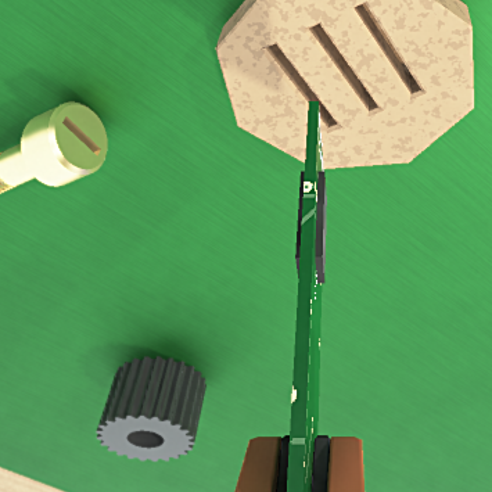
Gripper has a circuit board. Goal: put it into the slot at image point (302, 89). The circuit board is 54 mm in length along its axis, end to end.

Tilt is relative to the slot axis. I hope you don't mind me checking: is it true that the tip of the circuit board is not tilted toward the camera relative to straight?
No
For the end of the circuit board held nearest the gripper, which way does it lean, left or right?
right
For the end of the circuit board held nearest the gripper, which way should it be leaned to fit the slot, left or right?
left
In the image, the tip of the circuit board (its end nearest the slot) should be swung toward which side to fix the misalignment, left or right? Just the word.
right
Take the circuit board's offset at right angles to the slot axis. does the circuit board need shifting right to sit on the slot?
no
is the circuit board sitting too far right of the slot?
yes
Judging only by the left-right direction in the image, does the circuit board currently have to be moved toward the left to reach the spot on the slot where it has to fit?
Yes
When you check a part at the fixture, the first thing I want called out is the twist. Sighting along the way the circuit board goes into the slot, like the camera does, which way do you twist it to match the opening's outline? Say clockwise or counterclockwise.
counterclockwise
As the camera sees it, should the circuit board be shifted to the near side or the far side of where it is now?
the far side
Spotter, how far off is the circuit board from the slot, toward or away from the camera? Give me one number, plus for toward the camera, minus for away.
+2.9 mm
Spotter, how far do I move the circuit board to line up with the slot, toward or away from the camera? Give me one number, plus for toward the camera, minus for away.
-2.9 mm
